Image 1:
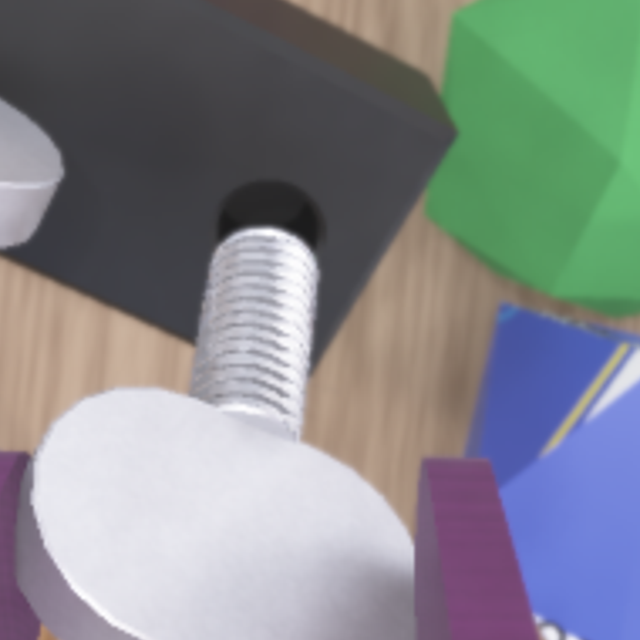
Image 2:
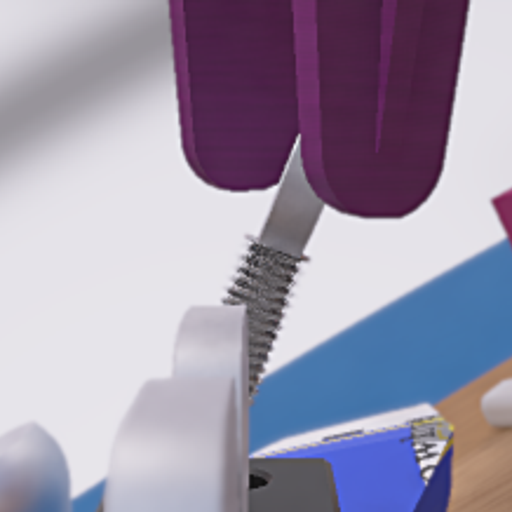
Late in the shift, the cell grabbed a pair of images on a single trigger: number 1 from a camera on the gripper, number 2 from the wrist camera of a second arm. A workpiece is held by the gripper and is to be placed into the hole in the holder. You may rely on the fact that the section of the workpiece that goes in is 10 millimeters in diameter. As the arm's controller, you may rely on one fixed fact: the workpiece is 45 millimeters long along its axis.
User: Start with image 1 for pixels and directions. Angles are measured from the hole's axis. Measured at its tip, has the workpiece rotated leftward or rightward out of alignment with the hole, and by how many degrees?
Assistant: Rightward, 9°
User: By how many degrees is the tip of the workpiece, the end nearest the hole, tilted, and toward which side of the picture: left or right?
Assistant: 9° to the right
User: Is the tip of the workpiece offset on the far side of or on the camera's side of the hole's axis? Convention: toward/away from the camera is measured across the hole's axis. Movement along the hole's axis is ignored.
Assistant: Camera's side
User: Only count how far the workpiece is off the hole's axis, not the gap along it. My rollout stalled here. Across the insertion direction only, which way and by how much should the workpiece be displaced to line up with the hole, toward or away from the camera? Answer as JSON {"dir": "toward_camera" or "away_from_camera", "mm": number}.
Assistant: {"dir": "away_from_camera", "mm": 1.9}
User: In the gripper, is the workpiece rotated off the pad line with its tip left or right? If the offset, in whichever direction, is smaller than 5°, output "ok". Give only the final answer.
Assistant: ok
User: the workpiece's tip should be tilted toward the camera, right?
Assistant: no
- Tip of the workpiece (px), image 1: (265, 266)
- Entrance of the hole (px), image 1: (267, 235)
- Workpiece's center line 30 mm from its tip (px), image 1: (229, 525)
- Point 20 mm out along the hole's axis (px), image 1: (275, 316)
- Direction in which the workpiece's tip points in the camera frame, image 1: [0.07, -0.75, 0.66]
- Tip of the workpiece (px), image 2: (220, 393)
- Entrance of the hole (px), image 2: (231, 478)
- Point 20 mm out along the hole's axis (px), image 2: (229, 340)
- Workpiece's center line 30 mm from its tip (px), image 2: (300, 191)
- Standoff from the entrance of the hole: 12.8 mm
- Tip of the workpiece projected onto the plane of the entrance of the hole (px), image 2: (222, 481)
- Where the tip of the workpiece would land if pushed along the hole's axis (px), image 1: (260, 218)
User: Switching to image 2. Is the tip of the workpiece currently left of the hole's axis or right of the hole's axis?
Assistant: Left
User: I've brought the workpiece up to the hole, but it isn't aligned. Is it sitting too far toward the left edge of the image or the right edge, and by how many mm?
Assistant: The left edge, 1.4 mm
